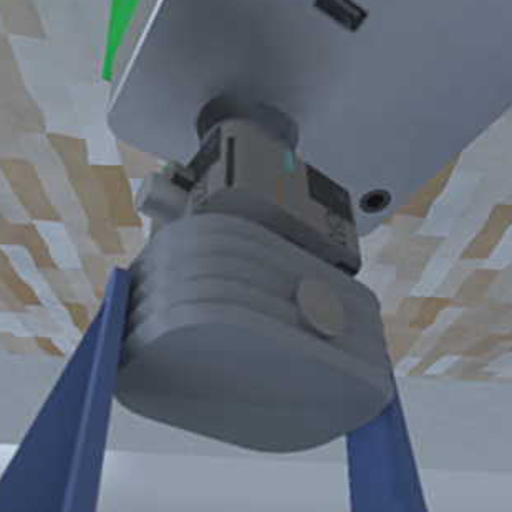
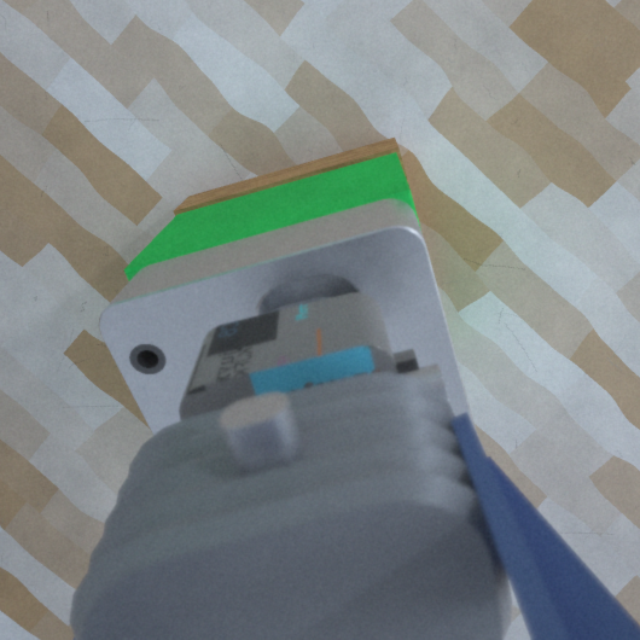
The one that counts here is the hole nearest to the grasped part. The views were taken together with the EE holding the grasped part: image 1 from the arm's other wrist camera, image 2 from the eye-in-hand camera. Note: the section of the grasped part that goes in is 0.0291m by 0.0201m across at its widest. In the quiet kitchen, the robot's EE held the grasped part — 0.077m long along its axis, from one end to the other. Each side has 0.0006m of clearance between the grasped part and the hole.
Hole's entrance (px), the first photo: (248, 137)
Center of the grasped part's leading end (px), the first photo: (250, 157)
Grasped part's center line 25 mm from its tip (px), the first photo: (250, 220)
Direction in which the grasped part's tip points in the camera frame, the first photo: [0.00, -0.83, 0.56]
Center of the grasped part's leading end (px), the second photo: (308, 332)
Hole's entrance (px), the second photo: (310, 315)
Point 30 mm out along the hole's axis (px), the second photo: (300, 382)
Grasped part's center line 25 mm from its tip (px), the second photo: (307, 391)
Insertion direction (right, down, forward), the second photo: [-0.04, -0.31, 0.95]
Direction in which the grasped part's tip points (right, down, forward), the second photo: [-0.12, -0.29, 0.95]
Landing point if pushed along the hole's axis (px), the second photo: (310, 315)
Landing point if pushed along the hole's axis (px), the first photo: (248, 136)
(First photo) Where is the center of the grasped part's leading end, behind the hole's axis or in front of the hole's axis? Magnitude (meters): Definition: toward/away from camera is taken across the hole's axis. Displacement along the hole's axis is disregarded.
0.0002 m in front
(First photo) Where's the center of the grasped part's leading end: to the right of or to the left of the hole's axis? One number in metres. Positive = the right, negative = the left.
0.0001
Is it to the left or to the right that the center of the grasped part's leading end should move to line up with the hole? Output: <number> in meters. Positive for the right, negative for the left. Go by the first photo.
-0.0001
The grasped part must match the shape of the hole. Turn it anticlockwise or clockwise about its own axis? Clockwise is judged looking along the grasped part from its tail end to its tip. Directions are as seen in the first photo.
Anticlockwise
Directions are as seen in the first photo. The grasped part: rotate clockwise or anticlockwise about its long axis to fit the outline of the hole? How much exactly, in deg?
4° anticlockwise
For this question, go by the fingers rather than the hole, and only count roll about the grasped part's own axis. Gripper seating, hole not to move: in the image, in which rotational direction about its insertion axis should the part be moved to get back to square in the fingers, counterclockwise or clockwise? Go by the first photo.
Counterclockwise
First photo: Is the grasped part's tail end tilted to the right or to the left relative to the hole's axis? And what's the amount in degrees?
4° left
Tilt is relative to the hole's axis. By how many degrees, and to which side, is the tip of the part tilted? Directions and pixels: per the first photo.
4° to the right
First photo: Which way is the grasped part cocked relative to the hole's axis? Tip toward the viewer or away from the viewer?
Away
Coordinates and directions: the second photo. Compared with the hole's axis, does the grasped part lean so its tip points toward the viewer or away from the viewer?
Away
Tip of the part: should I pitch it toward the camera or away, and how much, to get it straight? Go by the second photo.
Toward, 2°
